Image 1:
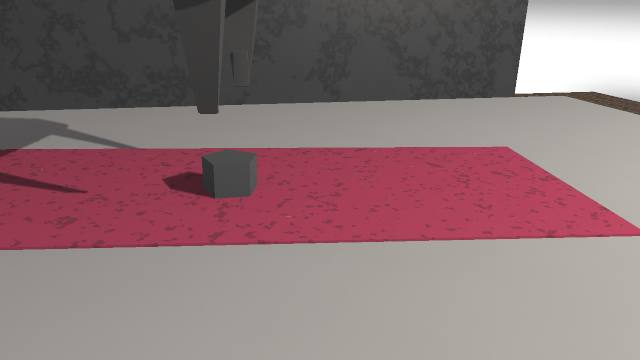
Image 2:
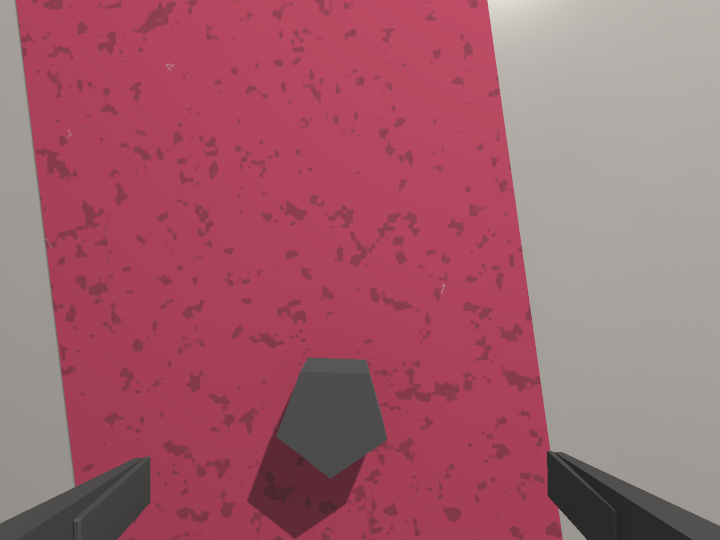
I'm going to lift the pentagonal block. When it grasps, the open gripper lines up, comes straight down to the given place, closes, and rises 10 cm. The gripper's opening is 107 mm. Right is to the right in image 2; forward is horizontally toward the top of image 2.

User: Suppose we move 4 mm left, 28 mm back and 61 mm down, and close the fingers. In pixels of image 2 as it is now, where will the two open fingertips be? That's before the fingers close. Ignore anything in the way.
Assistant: (212, 474) and (467, 470)

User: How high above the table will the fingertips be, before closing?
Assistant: 13 mm

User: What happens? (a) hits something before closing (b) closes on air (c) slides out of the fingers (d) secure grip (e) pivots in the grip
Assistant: c

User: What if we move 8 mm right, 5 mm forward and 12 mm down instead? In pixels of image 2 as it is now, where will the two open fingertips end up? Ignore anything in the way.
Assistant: (199, 441) and (553, 437)

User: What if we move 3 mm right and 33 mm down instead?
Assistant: (206, 431) and (510, 428)
